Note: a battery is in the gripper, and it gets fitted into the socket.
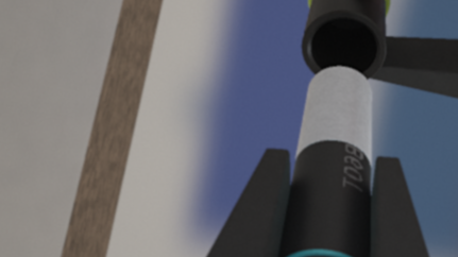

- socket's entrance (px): (343, 50)
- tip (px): (339, 93)
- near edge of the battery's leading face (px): (342, 65)
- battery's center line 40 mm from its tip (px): (327, 231)
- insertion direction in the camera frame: [0.06, -0.63, 0.77]
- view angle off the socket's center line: 30 deg
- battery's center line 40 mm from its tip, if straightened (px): (325, 230)
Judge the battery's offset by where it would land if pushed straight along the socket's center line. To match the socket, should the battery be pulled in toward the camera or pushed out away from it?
Pulled in
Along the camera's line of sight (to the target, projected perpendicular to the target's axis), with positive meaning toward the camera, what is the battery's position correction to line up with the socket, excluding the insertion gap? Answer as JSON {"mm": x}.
{"mm": 2.2}
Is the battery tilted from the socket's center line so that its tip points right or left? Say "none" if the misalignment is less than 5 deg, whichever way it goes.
none
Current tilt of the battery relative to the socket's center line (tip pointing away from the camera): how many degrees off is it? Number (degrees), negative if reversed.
0
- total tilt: 0 deg
